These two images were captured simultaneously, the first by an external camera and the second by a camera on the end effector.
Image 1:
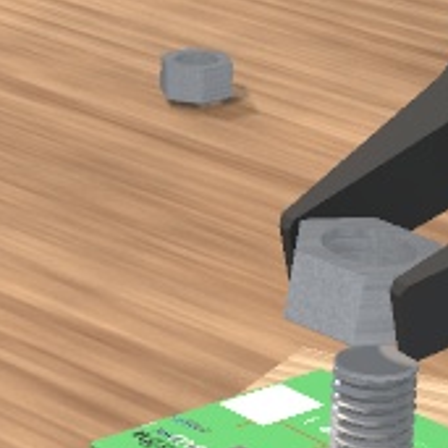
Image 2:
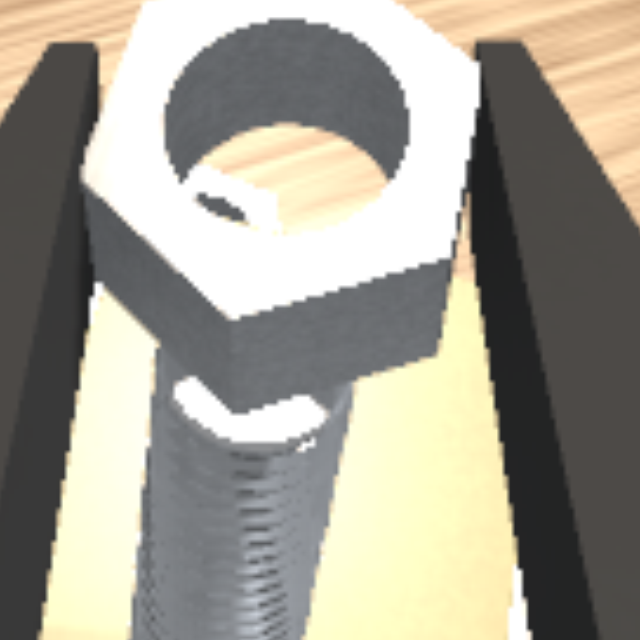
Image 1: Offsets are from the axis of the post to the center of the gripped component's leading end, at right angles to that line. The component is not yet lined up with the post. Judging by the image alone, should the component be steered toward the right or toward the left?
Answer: Toward the right
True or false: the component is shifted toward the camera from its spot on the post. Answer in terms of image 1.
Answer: True
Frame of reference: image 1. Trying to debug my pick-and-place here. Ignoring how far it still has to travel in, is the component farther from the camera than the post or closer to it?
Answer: Closer
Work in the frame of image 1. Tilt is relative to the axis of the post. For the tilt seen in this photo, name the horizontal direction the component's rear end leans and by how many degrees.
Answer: Right, 7°
